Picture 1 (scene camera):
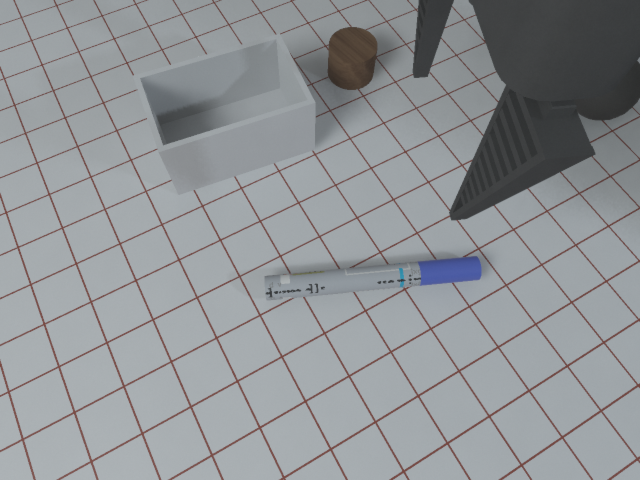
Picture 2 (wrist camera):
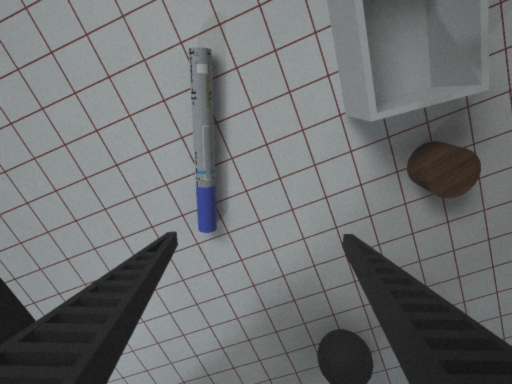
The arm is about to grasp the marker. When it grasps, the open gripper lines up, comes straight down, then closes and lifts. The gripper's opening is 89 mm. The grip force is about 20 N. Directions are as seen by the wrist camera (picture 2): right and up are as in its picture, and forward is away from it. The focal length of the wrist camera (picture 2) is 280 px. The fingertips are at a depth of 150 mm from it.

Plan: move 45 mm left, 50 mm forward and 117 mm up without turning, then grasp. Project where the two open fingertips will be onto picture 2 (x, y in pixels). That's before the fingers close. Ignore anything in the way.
(133, 64) and (257, 64)

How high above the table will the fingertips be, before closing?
8 mm

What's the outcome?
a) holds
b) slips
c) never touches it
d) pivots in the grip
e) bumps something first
a

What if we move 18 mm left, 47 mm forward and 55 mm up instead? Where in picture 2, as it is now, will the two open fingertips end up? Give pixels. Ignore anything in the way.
(170, 149) and (297, 150)

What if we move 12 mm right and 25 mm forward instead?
(208, 232) and (350, 233)
